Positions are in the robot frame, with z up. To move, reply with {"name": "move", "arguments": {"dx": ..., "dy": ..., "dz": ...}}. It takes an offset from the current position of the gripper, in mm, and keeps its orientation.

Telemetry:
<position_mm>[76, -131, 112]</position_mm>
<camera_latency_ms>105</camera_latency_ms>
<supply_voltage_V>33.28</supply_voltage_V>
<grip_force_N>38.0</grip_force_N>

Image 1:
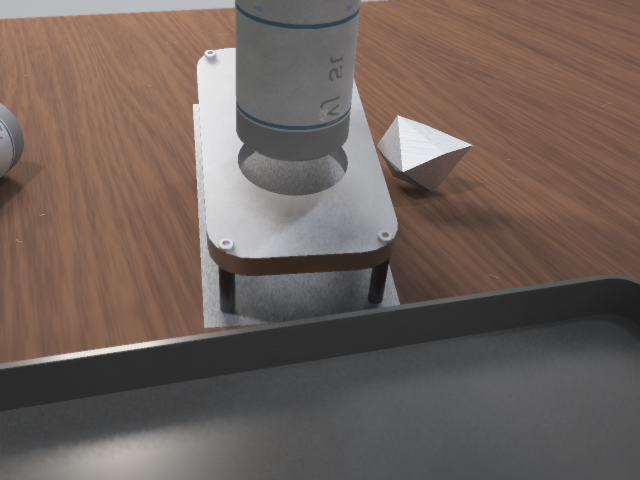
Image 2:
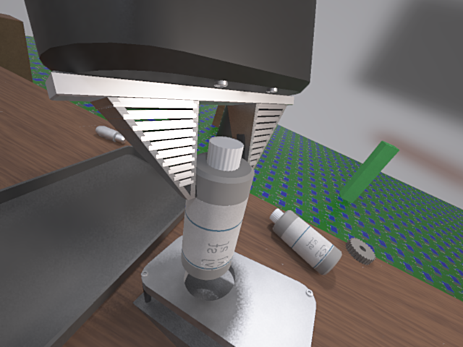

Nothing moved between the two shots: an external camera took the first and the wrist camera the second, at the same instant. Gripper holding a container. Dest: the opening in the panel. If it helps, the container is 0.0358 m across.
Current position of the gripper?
[76, -131, 112]

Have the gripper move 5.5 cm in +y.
{"name": "move", "arguments": {"dx": 0, "dy": 55, "dz": 0}}
